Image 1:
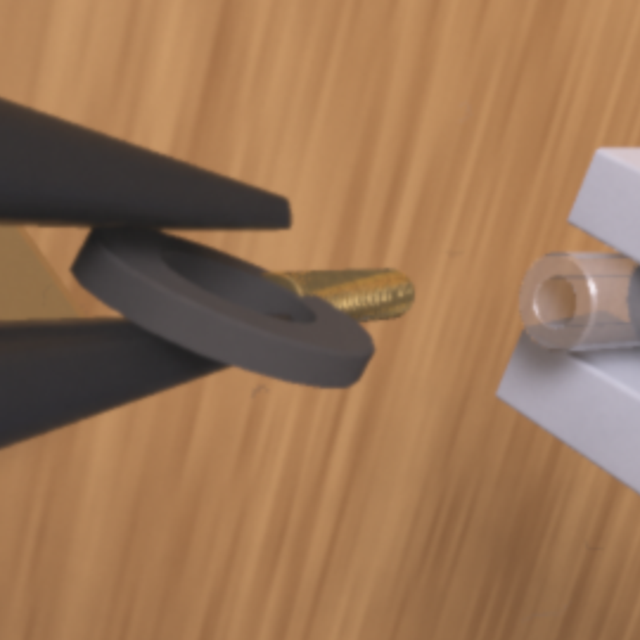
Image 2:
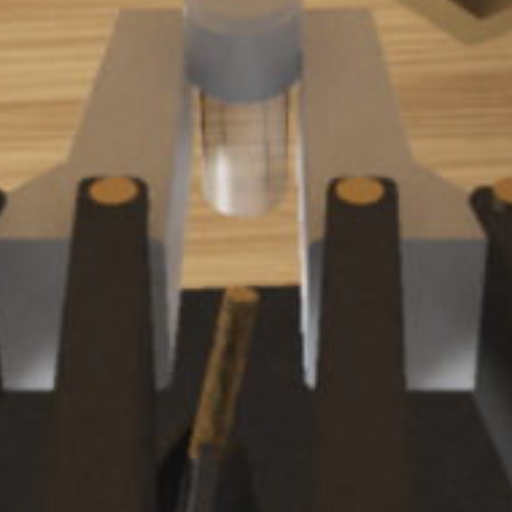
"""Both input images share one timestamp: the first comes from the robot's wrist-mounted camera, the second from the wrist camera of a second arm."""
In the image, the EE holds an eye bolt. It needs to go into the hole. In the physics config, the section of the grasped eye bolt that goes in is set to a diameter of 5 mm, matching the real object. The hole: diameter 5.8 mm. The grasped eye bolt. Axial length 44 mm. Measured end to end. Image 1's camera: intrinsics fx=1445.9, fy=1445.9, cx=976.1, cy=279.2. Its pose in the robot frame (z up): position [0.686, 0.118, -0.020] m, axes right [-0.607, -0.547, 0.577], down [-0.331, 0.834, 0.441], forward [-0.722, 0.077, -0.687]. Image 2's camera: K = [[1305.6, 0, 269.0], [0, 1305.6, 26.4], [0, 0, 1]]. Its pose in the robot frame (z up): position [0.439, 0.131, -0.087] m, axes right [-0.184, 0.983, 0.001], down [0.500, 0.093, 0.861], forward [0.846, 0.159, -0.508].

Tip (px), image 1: (390, 293)
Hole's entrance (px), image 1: (554, 302)
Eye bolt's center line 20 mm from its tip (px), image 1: (305, 299)
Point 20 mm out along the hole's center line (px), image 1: (415, 306)
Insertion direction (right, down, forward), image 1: [0.43, -0.01, 0.90]
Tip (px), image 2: (242, 293)
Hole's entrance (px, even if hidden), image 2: (245, 188)
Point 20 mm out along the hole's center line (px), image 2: (247, 289)
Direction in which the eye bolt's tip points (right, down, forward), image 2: [0.21, -0.96, -0.20]
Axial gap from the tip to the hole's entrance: 22.2 mm
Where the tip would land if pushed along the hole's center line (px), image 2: (240, 181)
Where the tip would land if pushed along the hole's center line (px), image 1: (548, 290)

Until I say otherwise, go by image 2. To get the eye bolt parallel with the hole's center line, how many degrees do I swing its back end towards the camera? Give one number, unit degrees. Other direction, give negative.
-25

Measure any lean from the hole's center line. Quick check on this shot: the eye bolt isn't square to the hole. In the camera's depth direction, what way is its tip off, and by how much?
Away from the camera, 25°

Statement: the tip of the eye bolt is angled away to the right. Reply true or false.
true

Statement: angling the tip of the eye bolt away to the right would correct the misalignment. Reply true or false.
false

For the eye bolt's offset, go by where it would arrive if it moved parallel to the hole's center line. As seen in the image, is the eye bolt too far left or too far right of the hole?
Too far left

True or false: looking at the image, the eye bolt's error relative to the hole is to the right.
False

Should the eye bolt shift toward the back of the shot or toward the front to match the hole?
Toward the front

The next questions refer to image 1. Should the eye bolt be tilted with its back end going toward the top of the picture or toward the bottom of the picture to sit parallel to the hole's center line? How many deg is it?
Up, 1°
